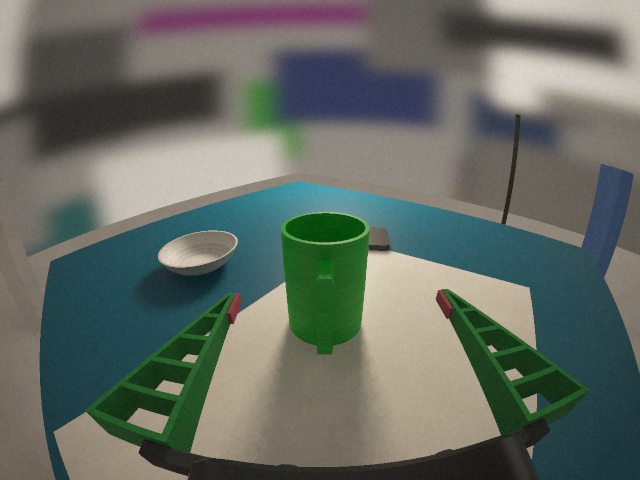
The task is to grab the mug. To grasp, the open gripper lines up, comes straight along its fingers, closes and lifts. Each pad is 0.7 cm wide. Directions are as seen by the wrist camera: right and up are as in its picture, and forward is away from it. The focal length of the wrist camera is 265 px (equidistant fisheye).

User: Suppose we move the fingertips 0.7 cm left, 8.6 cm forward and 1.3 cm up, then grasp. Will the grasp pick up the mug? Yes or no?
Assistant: Yes

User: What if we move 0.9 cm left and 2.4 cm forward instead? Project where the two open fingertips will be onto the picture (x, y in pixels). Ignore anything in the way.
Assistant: (238, 289) and (407, 287)

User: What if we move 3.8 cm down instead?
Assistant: (245, 363) and (430, 358)

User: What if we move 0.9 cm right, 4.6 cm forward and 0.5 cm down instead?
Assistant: (272, 291) and (420, 288)

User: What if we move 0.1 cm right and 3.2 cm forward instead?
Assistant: (256, 287) and (417, 285)
